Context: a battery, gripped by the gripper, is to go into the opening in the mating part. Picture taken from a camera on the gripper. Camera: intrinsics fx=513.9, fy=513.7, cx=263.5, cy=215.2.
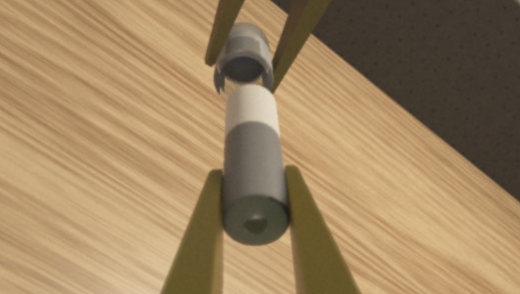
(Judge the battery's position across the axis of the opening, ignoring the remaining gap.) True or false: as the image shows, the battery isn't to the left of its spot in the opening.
True
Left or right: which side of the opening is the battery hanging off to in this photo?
right
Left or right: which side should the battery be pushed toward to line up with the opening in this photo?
left
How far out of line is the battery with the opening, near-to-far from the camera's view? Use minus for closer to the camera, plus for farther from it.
+2.0 mm
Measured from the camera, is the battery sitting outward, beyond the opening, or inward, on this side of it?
Outward
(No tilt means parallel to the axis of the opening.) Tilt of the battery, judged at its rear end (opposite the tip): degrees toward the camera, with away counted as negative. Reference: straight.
-3°
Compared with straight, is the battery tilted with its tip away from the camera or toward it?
It's tilted with its tip toward the camera.
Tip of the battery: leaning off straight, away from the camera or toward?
Toward
